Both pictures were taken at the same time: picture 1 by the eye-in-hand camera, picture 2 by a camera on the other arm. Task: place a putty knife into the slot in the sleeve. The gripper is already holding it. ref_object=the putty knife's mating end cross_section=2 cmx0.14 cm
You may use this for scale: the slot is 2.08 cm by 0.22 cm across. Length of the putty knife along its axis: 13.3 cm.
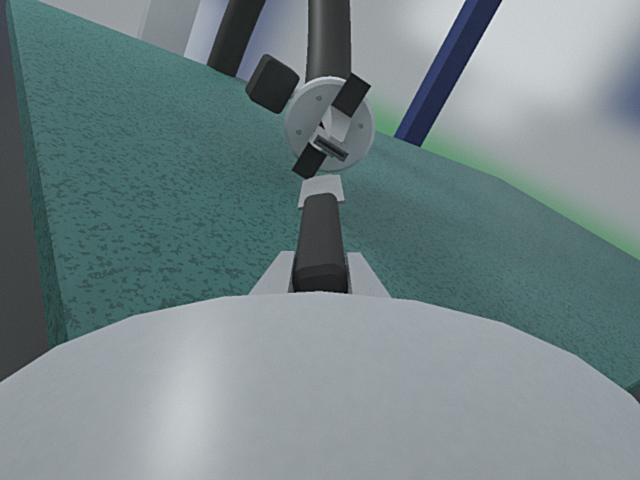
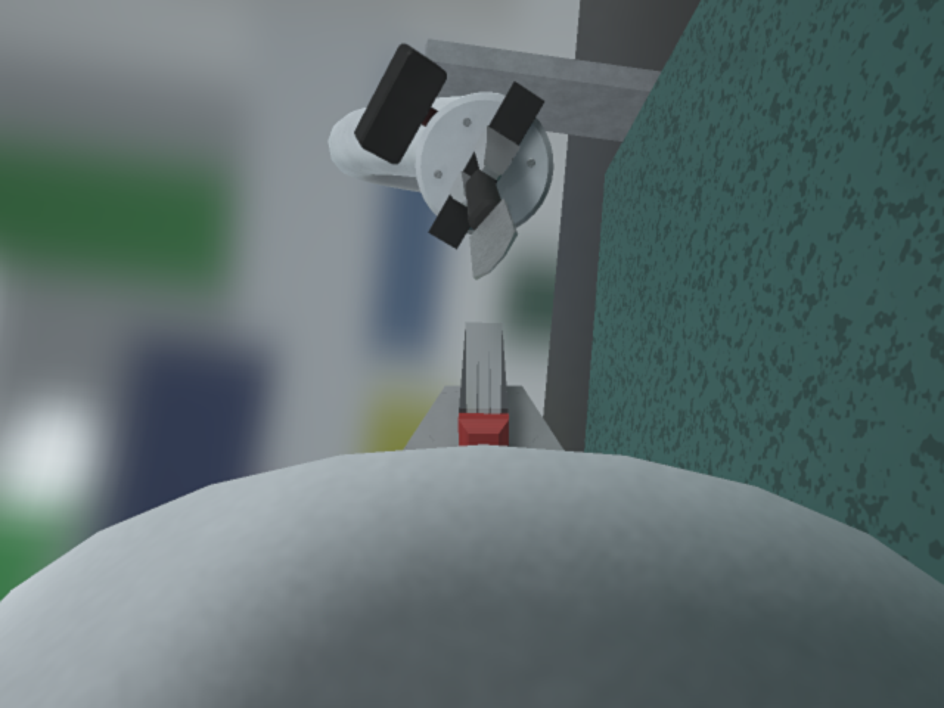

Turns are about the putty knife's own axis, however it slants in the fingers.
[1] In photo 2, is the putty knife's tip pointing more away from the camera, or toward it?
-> Toward
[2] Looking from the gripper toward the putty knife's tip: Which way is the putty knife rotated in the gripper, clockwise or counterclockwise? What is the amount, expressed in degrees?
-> 11° counterclockwise
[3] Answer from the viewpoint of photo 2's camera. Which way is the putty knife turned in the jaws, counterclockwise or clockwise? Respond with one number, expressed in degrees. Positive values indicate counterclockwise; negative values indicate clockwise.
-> -11
